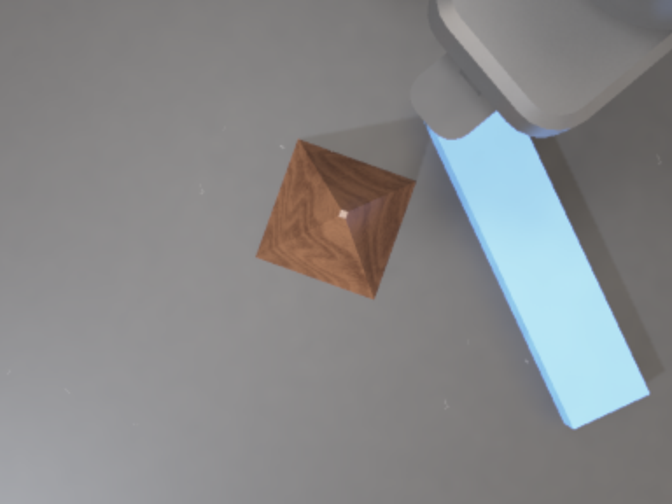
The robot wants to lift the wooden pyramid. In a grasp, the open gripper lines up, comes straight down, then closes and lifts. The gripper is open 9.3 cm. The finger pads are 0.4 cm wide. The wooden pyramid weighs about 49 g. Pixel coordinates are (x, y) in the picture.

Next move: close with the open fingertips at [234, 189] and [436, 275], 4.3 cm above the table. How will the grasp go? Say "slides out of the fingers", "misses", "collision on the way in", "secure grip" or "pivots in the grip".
secure grip
